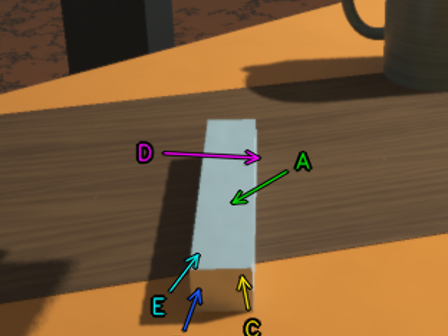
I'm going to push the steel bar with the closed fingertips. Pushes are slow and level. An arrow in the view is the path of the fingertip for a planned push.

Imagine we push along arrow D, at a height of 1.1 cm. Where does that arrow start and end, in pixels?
From (164, 153) to (258, 158)

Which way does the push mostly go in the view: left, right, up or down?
right

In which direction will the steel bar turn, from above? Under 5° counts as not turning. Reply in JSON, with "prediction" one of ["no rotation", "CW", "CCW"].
{"prediction": "CW"}
